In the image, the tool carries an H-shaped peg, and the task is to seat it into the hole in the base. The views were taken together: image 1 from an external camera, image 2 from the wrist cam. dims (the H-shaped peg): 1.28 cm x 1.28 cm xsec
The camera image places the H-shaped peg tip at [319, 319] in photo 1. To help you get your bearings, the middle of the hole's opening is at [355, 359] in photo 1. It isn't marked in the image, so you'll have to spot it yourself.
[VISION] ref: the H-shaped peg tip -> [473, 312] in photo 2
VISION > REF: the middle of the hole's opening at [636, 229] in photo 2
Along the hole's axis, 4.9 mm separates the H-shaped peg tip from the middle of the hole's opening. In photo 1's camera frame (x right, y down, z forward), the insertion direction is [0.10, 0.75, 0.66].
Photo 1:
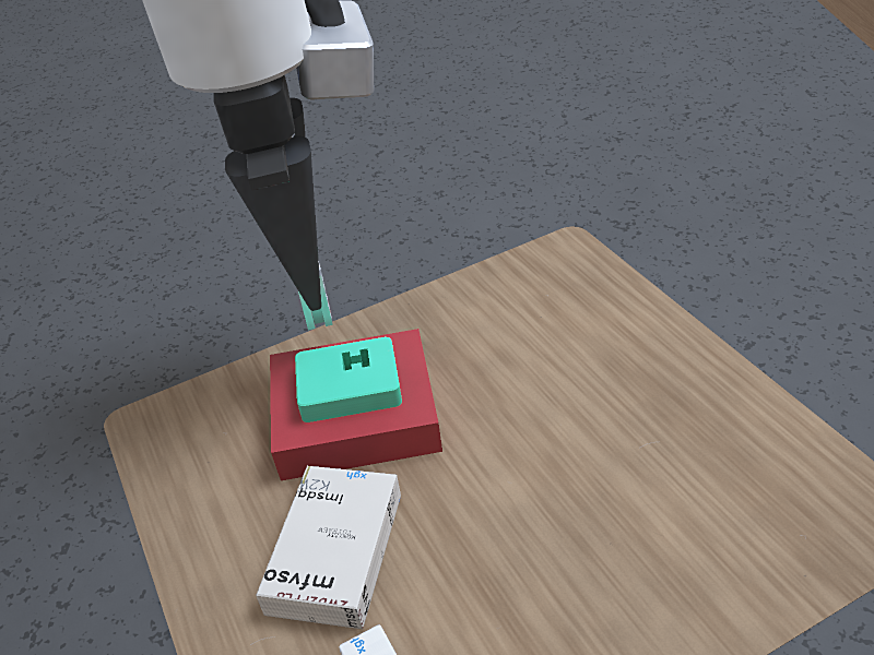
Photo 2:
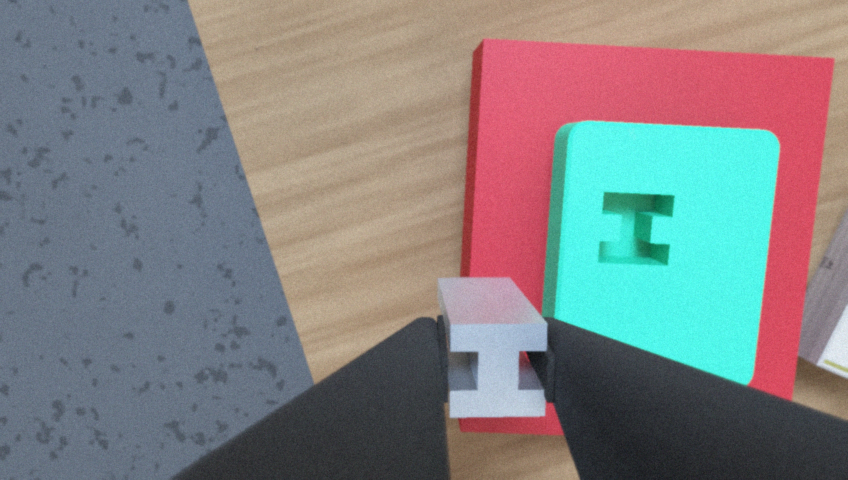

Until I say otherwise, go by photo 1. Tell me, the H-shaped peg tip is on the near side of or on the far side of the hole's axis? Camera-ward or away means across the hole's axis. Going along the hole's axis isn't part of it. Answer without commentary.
far side
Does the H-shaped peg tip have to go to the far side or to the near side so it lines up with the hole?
near side
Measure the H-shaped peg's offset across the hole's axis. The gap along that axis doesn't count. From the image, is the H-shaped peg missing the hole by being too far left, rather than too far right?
Yes
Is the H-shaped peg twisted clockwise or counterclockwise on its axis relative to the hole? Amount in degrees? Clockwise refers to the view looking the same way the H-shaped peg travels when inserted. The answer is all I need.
3 degrees counterclockwise
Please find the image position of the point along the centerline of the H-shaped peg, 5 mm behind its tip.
[317, 312]
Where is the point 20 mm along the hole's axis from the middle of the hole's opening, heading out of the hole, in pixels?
[349, 329]
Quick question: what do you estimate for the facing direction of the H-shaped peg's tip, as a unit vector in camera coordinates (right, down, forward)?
[0.10, 0.75, 0.66]
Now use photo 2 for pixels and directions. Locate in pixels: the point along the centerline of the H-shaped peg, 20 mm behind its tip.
[487, 344]
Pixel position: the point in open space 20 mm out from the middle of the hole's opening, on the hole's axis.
[679, 244]
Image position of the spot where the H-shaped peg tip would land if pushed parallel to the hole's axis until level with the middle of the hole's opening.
[470, 306]
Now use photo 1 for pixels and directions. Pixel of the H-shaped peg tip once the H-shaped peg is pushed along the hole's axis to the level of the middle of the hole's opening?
[321, 326]
